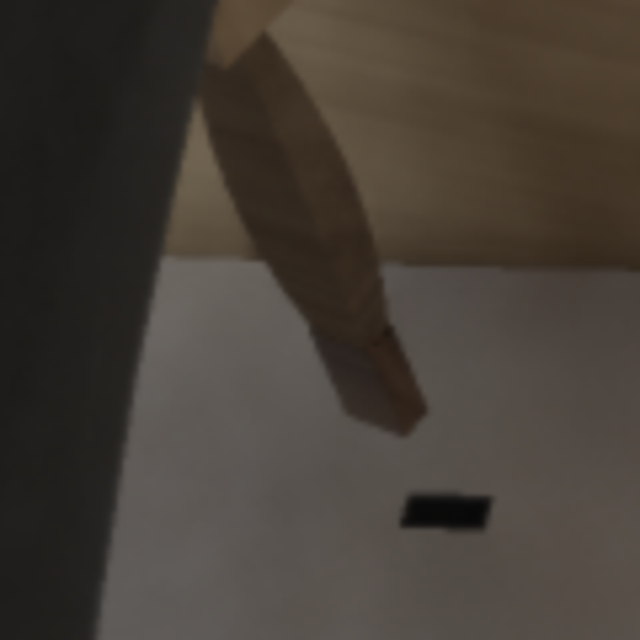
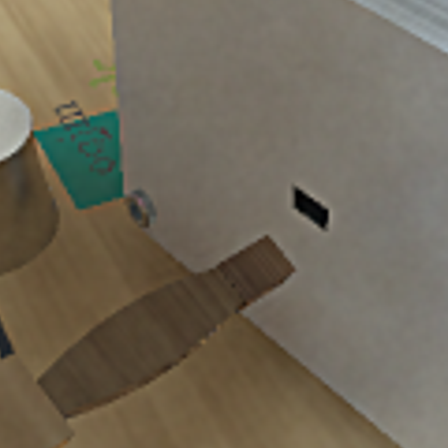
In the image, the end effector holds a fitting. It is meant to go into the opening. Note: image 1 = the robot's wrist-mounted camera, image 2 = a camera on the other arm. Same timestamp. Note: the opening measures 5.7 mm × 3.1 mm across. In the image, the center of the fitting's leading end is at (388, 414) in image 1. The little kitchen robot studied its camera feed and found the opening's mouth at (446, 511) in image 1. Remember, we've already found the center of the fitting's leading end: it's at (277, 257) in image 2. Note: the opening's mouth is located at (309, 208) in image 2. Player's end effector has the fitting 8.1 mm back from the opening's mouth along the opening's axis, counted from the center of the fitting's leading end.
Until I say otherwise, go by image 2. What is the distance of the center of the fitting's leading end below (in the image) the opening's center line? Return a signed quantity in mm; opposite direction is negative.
3.2
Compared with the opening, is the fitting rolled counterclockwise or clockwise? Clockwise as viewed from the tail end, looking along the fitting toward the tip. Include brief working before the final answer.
Across its tip, its midline runs from (263, 239) to (291, 275)
Matched to the opening, that would run from (260, 247) to (295, 268)
So it's rolled about 27° clockwise
So: Clockwise
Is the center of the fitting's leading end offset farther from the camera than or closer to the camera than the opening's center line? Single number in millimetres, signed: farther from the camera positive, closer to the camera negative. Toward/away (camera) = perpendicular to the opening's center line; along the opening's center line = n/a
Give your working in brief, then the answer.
Image 2: tip at (277, 257), opening at (309, 208)
Image 1: tip at (388, 414), opening at (446, 511)
Let g be the gap along the axis, d the offset away from image 2's camera, and s the offset downward in image 2
s ≈ 3.2 mm
In image 2 it looks 6.2 mm out along the axis: 0.84 g + 0.54 d - 0.01 s = 6.2
In image 1 it looks -2.7 mm across the axis (right is positive): 0.85 d - 0.53 s = -2.7
Solving: g = 8.2 mm, d = -1.2 mm
So: -1.2
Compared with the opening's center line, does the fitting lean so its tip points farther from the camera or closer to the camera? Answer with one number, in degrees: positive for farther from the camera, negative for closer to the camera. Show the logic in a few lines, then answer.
If it were straight, the fitting would be seen about 60° from end-on
It's seen about 50° from end-on
Its tail end leans 60 - 50 = 10° closer to the camera, so its tip points farther from the camera
So: 10
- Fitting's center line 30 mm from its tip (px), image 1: (252, 95)
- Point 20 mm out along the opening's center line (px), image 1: (403, 296)
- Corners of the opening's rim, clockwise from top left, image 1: (411, 495), (489, 498), (482, 528), (403, 524)
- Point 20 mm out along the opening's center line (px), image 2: (181, 280)
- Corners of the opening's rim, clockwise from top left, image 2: (294, 187), (326, 210), (325, 229), (293, 206)
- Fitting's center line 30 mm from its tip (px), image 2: (87, 375)
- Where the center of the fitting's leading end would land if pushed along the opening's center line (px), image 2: (327, 228)
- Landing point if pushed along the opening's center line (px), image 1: (405, 498)
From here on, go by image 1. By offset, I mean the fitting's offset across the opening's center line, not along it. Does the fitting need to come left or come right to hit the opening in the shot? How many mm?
Right, 2.6 mm
